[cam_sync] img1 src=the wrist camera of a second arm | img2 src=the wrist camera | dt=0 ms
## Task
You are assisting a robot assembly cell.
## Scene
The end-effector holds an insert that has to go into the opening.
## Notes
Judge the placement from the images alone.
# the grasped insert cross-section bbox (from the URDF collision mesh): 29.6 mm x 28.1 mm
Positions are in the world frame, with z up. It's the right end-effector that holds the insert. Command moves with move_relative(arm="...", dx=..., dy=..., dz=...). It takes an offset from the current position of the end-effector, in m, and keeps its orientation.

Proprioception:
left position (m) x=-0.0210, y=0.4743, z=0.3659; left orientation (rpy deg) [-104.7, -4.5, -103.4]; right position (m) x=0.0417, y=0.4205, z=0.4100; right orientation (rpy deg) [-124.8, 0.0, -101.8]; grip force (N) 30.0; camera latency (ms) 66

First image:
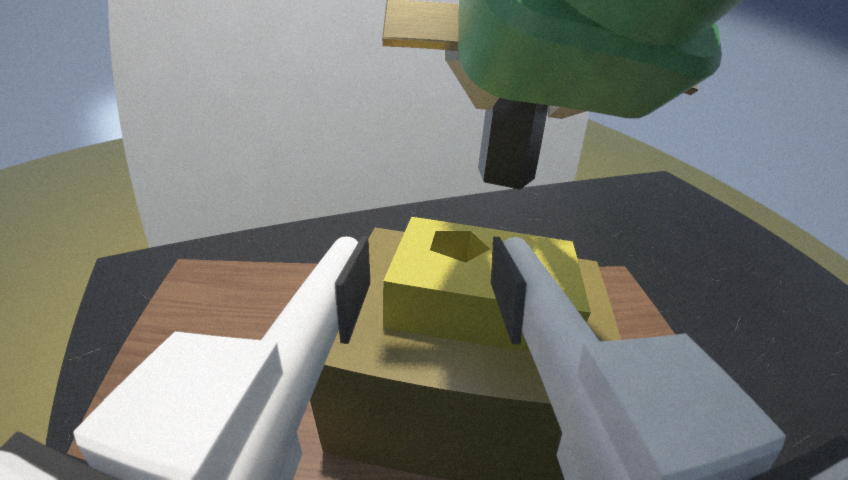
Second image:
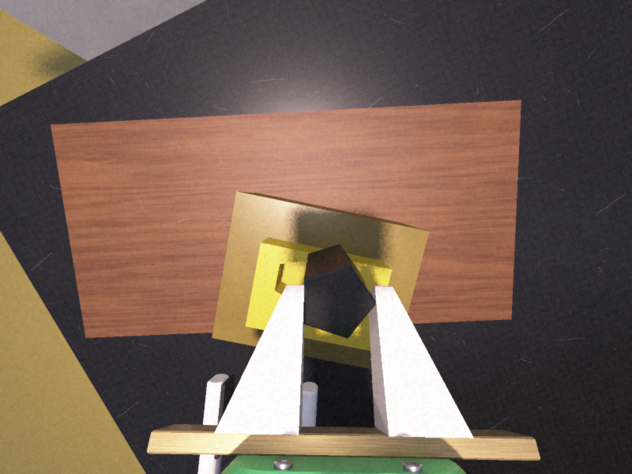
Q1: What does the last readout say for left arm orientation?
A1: [-104.7, -4.5, -103.4]
